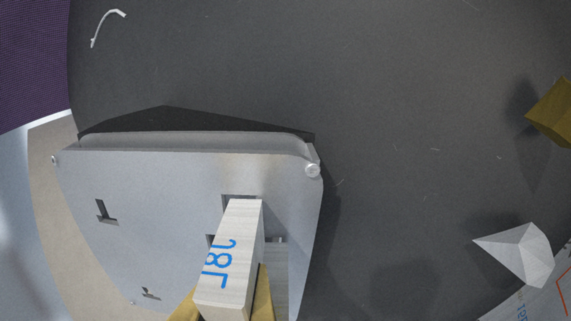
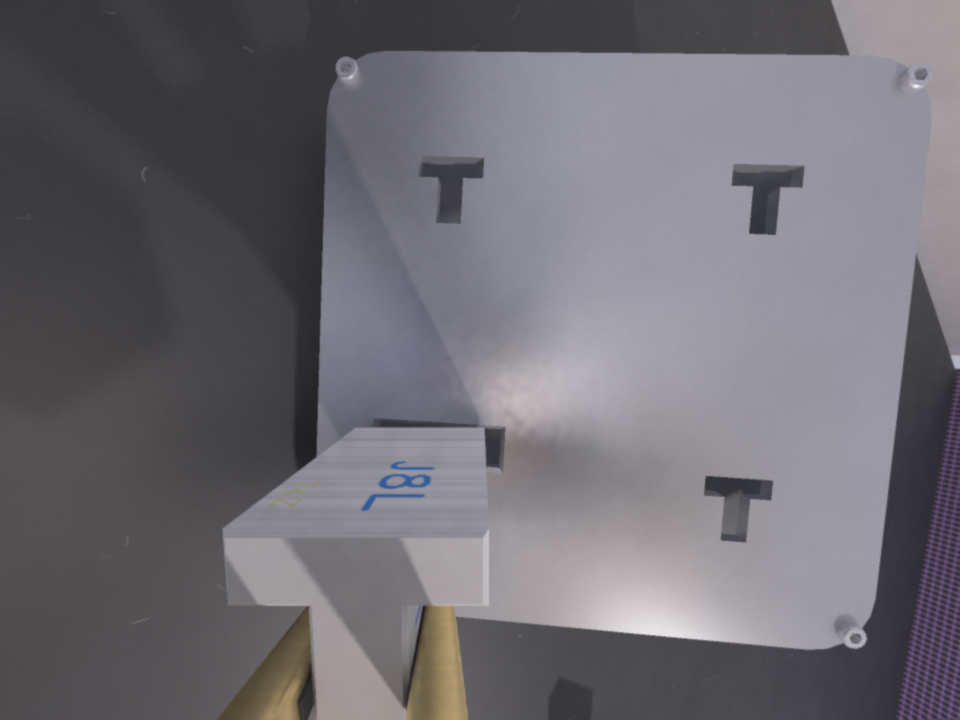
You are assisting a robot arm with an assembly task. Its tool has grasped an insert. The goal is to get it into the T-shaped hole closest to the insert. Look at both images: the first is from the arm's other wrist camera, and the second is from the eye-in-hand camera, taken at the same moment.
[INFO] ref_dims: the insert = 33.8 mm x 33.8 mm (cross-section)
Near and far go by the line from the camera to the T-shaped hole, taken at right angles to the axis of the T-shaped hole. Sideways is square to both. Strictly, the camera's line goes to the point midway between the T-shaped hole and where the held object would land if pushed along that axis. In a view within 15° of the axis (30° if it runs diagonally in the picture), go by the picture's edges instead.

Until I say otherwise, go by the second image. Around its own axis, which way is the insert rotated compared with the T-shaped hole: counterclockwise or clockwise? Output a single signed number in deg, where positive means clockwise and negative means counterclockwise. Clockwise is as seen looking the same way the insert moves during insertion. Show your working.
Across its leading end, its midline runs from (361, 488) to (481, 488)
Matched to the T-shaped hole, that would run from (361, 485) to (481, 491)
So it's rolled about 3° counterclockwise
Answer: -3
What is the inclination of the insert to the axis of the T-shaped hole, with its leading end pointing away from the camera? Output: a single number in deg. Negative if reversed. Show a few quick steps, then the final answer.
Leading end at (421, 488)
30 mm back along its center line: (393, 562)
If it were straight, that would be at (384, 554)
The difference has a component of 2.8 px away from the camera
At about 5.24 px/mm, that's 2.8 / 5.24 = 0.5 mm
Its tail end leans asin(0.5 / 30) = 1° that way, so its leading end points toward the camera
Answer: -1
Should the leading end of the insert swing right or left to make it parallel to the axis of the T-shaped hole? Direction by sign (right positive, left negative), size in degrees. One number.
4
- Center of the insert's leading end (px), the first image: (249, 230)
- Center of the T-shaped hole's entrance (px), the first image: (241, 228)
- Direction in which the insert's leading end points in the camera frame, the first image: [0.00, -0.38, 0.93]
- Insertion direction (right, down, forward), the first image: [-0.05, -0.42, 0.91]
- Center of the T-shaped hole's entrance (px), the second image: (435, 487)
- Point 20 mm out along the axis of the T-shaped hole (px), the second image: (418, 524)
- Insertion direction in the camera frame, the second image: [0.05, -0.05, 1.00]
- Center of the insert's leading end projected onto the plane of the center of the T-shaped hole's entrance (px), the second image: (422, 486)
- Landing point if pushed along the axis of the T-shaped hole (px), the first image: (249, 228)
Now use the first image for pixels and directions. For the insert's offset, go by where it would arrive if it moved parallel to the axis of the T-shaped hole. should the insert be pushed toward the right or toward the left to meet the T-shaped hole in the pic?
toward the left
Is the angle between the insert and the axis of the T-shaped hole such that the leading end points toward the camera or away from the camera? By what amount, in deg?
Away, 2°
